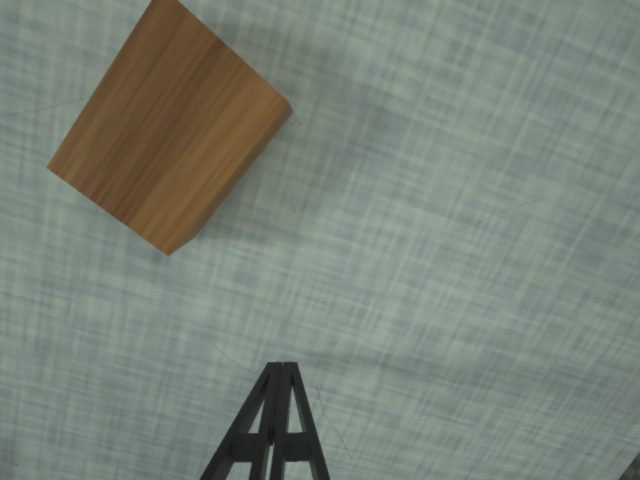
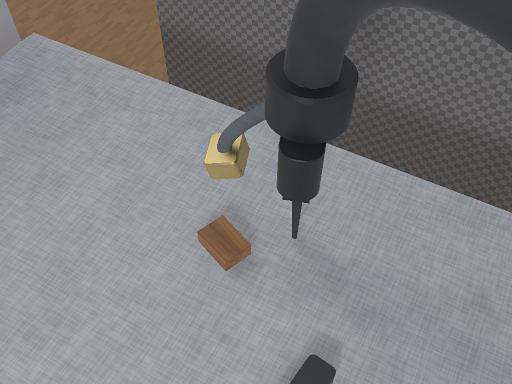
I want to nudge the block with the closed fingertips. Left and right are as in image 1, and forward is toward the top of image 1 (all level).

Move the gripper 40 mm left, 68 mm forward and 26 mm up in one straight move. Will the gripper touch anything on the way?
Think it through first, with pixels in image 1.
Path of the gripper's tip: (282, 368) to (50, 160)
Height above the table: 7 mm to 34 mm
Nothing is in the way.
Answer: No

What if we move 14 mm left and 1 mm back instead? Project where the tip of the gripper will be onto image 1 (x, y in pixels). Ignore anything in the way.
(242, 372)
